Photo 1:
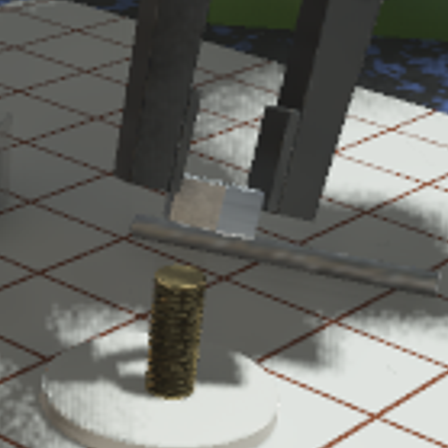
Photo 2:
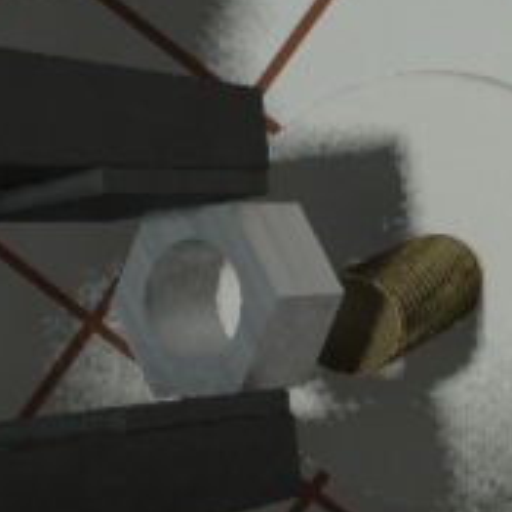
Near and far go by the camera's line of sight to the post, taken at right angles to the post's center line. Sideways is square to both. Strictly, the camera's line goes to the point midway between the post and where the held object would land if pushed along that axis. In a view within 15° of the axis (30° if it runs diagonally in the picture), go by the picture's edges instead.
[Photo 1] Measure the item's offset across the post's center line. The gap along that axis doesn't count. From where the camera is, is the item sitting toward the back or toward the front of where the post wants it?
back

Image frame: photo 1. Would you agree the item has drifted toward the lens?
No

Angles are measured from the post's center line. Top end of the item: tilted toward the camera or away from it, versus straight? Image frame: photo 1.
Away

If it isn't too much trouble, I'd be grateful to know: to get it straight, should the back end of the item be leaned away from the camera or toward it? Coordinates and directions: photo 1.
Toward

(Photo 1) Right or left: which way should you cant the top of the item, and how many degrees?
Left, 7 degrees

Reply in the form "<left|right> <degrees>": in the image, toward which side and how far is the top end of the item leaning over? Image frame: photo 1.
right 7

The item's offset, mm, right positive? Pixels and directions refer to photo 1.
3.2 mm

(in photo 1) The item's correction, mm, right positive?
-3.2 mm

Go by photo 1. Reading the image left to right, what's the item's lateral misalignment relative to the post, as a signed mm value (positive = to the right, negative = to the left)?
+3.2 mm
